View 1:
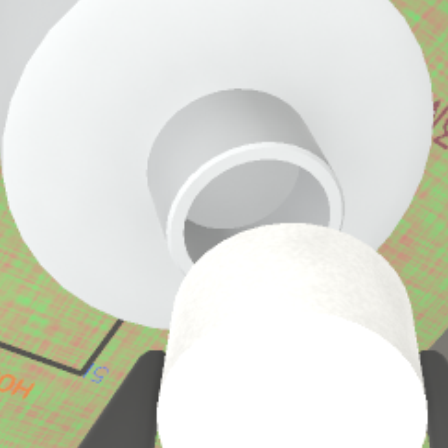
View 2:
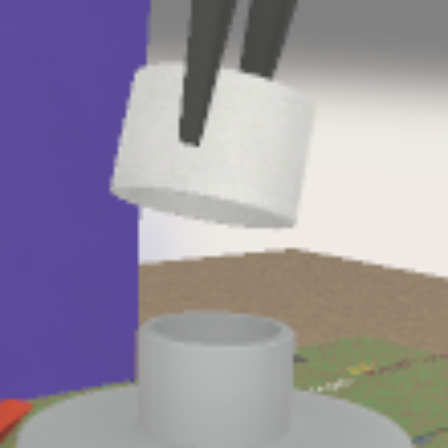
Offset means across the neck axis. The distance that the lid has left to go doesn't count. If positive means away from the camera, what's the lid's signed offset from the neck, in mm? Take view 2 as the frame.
+1.3 mm
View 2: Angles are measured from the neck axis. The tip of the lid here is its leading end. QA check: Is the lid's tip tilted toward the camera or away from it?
The tip is tilted 14° toward the camera.
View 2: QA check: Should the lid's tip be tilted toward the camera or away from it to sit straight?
The tip should be tilted 14° away from the camera.
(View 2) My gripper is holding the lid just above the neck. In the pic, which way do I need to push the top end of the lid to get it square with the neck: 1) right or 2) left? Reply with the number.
2
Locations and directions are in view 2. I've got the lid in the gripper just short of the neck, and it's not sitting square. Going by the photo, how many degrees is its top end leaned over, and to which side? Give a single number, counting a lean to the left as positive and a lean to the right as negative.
-8°
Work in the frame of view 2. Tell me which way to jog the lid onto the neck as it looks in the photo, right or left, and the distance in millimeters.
Right, 3.5 millimeters
